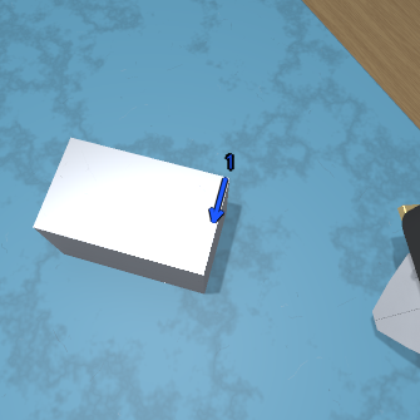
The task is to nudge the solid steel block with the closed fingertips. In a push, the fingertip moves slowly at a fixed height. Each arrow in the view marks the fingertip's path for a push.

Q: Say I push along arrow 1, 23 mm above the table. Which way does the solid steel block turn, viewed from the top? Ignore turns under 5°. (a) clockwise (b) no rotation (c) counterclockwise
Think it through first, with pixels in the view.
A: The push goes from [225, 179] to [213, 220].
In the view, it goes mostly down.
The center of mass is at [140, 219]. Projected to the push's height, it's at [142, 224].
The push's line passes right of the center of mass.
Pushing down, right of the center of mass, turns it clockwise.
Answer: a
